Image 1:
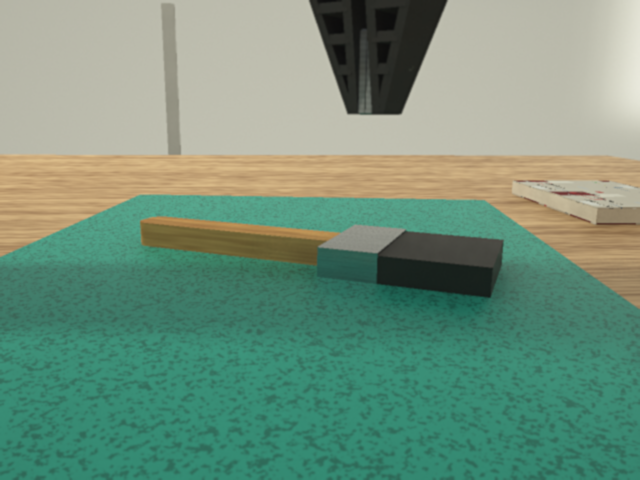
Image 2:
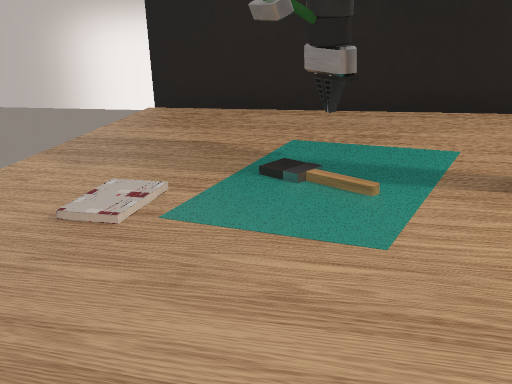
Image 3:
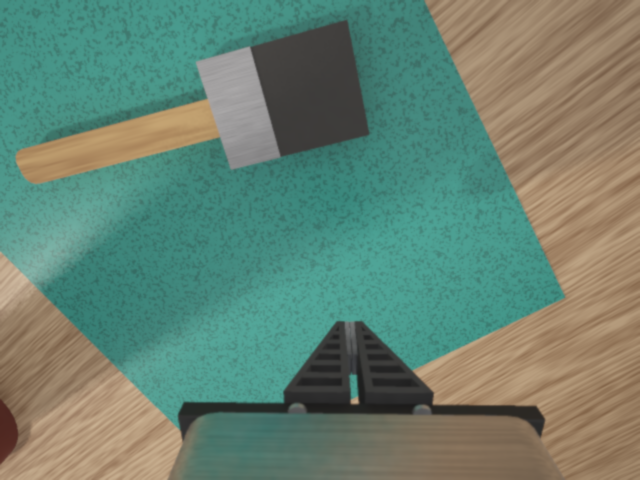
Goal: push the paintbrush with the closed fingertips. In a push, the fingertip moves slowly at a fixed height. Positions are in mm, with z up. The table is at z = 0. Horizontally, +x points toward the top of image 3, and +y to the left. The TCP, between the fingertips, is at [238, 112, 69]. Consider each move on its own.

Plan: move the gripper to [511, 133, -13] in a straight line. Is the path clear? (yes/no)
no

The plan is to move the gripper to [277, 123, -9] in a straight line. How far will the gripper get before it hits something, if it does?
About 79 mm

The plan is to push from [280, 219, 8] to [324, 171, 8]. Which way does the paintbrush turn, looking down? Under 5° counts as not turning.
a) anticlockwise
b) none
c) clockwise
c

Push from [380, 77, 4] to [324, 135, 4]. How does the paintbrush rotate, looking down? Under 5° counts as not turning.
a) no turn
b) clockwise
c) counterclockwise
b

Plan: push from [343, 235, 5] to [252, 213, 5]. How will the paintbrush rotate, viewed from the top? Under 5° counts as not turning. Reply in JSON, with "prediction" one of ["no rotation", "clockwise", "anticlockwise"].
{"prediction": "anticlockwise"}
